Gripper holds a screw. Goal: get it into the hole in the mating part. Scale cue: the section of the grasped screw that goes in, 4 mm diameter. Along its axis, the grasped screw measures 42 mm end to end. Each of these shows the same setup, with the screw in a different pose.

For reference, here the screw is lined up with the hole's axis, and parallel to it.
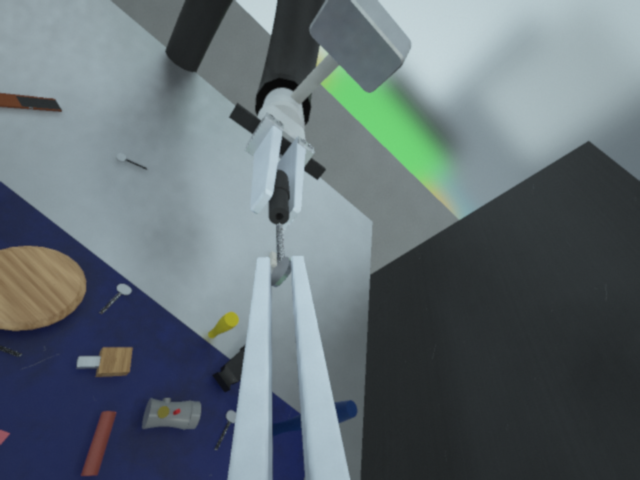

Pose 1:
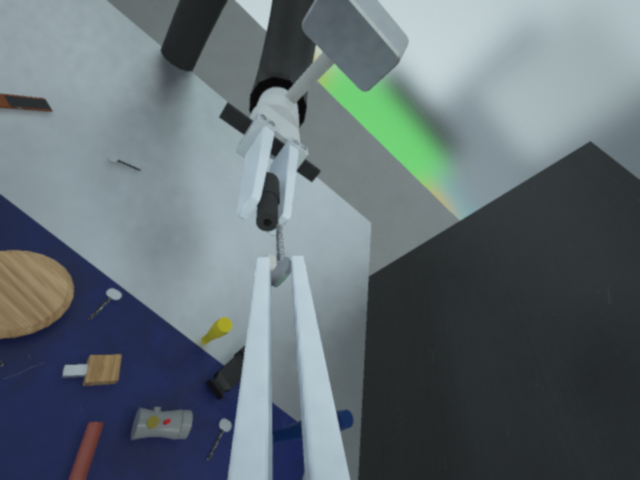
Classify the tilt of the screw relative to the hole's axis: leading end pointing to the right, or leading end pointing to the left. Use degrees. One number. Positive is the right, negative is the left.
0

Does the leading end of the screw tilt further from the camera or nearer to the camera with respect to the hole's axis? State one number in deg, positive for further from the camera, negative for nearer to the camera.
0

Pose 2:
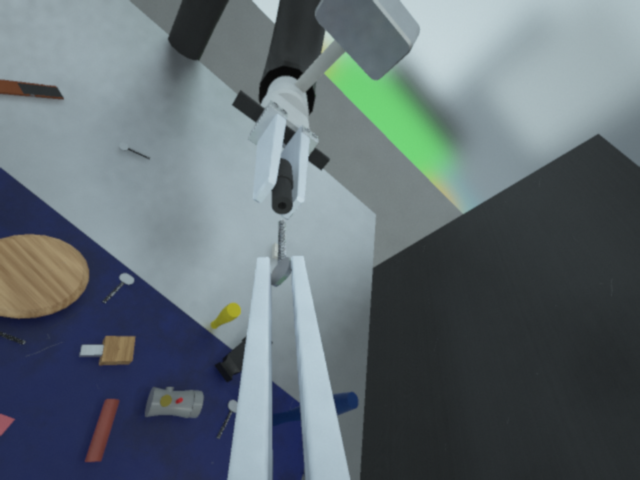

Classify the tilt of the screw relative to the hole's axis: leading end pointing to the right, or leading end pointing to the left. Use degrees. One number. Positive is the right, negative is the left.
2

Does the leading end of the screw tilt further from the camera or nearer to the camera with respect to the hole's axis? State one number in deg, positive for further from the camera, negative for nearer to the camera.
-3
